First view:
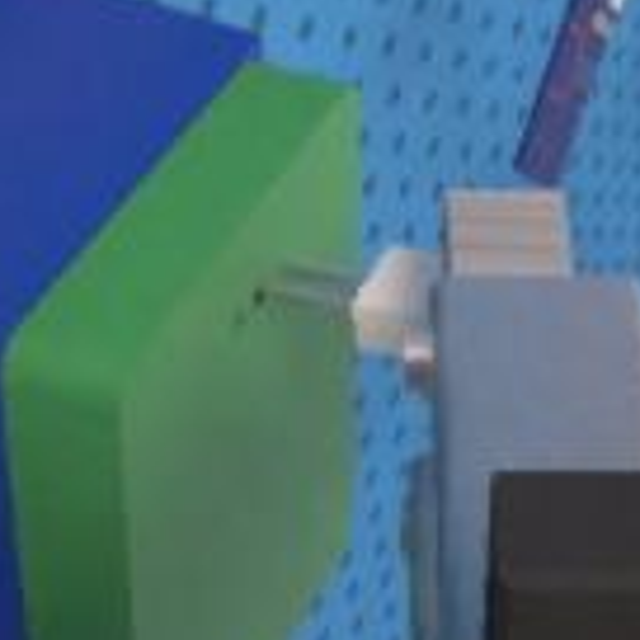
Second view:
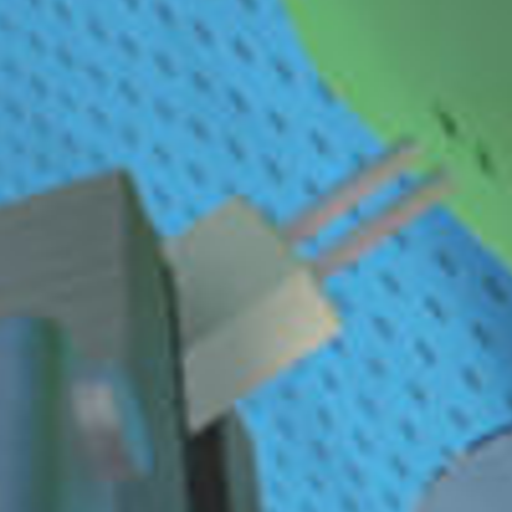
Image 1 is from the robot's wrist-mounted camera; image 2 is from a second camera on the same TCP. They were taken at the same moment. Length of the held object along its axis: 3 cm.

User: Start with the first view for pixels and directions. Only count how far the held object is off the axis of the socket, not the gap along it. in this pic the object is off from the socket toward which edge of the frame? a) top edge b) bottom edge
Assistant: a
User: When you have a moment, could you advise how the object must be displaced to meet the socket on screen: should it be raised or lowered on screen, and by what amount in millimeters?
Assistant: Lowered, 3.0 mm
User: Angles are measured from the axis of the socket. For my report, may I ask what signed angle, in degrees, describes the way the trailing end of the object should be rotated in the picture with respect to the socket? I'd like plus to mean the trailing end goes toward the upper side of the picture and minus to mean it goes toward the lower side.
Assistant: -4°
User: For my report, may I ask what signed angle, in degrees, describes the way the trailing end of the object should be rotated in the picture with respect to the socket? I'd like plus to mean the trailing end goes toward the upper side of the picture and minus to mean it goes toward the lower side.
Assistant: -4°
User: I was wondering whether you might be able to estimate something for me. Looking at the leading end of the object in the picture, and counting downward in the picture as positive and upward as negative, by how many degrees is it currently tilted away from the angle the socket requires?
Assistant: +4°
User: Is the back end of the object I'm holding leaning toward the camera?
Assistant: Yes.
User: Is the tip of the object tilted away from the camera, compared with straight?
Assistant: Yes
